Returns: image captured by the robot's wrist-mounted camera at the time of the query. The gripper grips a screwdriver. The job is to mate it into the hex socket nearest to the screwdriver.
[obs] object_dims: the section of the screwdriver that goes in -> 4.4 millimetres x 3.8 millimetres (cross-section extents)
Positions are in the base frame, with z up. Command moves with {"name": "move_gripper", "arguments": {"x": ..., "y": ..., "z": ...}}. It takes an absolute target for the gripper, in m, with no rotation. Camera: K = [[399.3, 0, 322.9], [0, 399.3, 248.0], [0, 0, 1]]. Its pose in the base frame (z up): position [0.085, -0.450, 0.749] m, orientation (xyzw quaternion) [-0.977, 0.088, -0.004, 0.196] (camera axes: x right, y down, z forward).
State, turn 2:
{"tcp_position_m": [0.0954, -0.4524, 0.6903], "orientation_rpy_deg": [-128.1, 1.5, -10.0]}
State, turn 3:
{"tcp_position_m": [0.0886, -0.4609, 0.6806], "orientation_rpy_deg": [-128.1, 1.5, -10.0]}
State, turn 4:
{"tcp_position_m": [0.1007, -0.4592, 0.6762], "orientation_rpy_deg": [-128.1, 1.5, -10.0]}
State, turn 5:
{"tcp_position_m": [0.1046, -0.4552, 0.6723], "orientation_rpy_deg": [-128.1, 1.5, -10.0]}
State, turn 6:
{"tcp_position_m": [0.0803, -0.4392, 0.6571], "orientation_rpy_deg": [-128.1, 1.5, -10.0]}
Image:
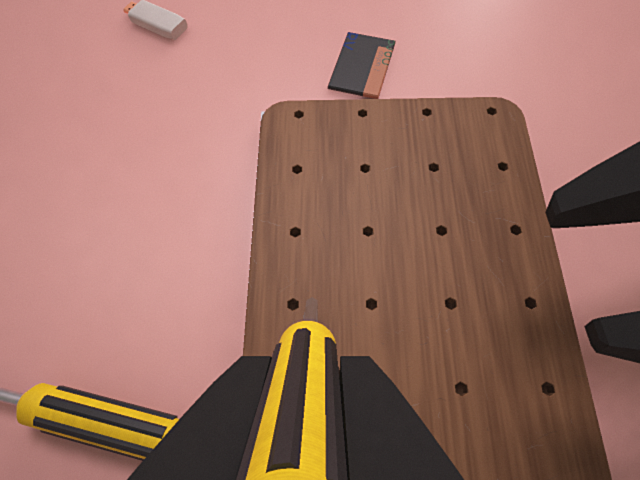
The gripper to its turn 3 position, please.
{"name": "move_gripper", "arguments": {"x": 0.0886, "y": -0.4609, "z": 0.6806}}
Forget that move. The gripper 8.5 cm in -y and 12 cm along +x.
{"name": "move_gripper", "arguments": {"x": 0.2003, "y": -0.5242, "z": 0.6571}}
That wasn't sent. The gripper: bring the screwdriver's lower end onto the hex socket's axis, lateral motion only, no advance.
{"name": "move_gripper", "arguments": {"x": 0.0732, "y": -0.4362, "z": 0.6571}}
